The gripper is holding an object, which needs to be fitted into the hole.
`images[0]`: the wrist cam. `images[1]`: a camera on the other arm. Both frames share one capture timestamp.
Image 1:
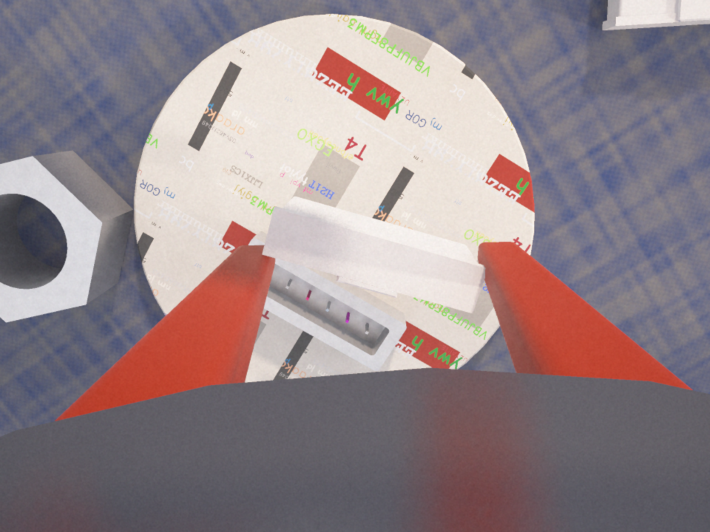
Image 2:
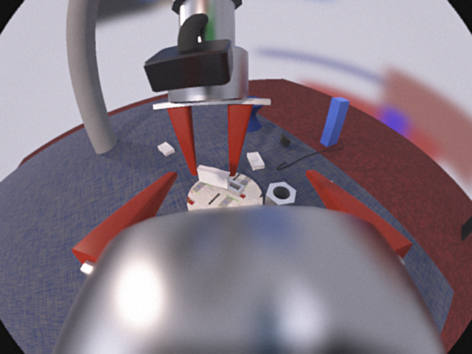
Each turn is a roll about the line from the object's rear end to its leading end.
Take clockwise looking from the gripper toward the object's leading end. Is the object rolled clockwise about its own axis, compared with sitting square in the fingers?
Yes
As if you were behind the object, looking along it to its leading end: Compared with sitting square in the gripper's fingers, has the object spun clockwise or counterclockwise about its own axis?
Clockwise
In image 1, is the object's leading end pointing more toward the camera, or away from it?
Away
